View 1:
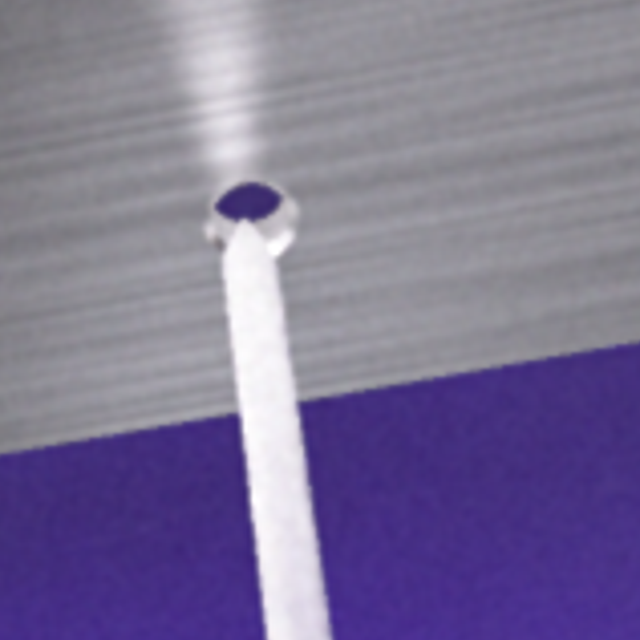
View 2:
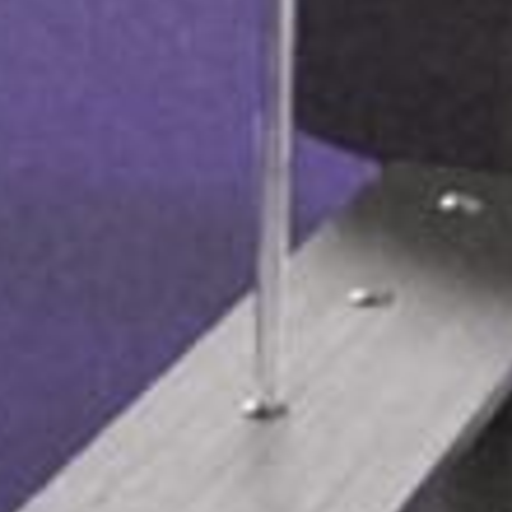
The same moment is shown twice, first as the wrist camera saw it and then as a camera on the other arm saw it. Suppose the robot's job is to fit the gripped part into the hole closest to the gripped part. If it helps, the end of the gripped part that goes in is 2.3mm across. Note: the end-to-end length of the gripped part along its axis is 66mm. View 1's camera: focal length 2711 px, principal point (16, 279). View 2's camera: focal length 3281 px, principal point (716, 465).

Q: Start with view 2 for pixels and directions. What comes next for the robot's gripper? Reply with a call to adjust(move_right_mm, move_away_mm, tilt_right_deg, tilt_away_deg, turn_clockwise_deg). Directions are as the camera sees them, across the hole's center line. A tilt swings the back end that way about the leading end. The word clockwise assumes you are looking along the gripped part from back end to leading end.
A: adjust(-0.2, -0.3, 0, 0, 0)
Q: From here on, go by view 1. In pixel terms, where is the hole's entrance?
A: (251, 220)
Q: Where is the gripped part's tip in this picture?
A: (244, 221)
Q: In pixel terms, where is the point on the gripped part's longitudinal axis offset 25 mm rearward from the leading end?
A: (289, 562)
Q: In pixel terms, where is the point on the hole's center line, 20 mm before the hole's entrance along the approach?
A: (287, 481)
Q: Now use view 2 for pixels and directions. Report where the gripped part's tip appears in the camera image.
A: (268, 407)
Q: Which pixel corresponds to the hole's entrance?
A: (265, 410)
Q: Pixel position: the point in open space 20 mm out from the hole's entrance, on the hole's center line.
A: (269, 184)
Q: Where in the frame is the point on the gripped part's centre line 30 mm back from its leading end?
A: (274, 63)
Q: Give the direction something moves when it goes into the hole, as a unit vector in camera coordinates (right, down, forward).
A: [-0.07, 0.91, 0.40]
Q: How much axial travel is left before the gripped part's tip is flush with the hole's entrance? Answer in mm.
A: 0.2 mm
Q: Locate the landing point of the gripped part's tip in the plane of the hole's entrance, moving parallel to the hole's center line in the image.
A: (268, 409)
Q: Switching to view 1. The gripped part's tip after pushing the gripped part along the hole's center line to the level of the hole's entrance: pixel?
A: (244, 219)
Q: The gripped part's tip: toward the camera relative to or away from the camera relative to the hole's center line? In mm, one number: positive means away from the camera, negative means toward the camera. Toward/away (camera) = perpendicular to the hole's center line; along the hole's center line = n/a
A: -0.1
